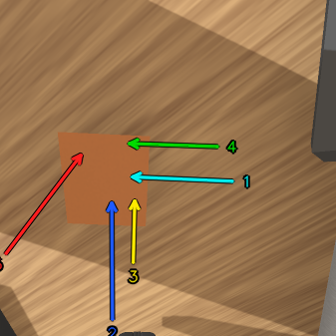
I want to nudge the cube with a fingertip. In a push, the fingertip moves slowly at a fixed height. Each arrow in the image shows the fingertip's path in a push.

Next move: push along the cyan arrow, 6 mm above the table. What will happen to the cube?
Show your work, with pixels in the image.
The push goes from (232, 181) to (132, 176).
In the image, it goes mostly left.
The center of mass is at (110, 178).
The push's line passes through the center of mass.
Pushing left, through the center of mass, slides it with almost no turn.
Answer: It slides along with almost no turn.
